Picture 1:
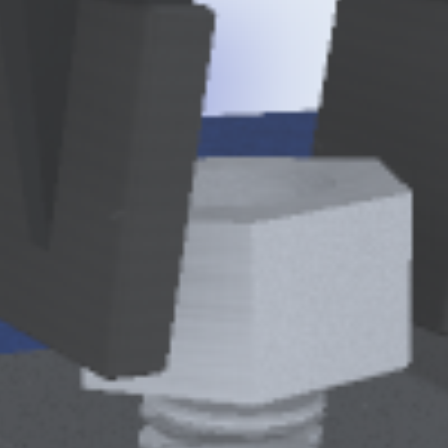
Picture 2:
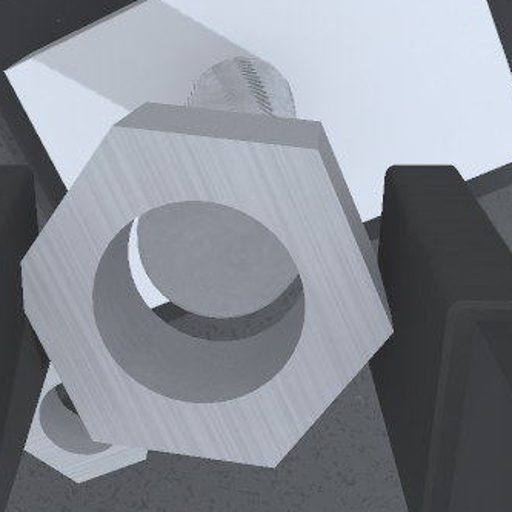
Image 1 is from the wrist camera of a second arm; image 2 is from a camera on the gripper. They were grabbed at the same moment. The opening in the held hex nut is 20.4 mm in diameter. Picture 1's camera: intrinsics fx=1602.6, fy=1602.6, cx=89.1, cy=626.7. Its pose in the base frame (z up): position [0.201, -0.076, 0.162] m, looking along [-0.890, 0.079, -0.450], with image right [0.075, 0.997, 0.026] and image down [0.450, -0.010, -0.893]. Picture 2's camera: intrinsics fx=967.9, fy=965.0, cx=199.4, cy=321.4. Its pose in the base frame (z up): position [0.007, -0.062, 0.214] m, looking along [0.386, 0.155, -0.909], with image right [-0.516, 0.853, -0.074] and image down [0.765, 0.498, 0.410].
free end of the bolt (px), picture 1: [233, 386]
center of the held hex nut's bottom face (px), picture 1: [237, 353]
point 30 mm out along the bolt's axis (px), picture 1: [254, 88]
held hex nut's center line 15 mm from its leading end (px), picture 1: [233, 206]
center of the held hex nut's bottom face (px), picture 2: [218, 256]
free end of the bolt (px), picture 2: [219, 243]
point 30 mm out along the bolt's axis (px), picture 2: [200, 360]
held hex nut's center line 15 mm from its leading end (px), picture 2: [200, 299]
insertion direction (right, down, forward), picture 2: [0.07, -0.41, 0.91]
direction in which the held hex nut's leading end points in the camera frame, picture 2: [0.13, -0.34, 0.93]
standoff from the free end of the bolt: 3.7 mm
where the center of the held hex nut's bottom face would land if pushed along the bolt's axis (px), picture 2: [220, 245]
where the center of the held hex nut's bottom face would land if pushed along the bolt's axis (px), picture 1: [234, 387]

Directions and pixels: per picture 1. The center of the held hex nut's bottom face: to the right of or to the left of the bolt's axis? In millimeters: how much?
right, 0.1 mm

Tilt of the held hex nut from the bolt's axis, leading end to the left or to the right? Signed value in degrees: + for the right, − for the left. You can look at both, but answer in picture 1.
5.3

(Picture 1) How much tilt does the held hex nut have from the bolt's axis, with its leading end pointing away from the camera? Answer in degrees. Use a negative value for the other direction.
-0.8

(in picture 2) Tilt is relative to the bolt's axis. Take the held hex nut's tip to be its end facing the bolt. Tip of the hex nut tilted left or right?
Right

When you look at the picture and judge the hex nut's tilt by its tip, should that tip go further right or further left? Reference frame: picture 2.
The tip should go further left.
